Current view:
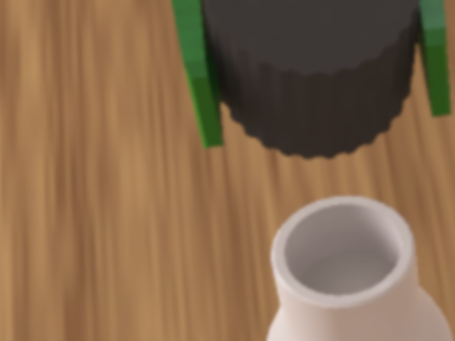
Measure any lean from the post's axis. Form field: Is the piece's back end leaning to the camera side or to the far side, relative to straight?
The back end leans 20° to the camera side.

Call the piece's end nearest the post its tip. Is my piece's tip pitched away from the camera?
Yes.

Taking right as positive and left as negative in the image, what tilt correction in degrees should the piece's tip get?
4°

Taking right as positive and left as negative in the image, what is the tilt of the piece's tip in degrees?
-4°

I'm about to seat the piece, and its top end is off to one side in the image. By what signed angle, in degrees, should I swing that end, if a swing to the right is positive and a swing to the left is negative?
-4°
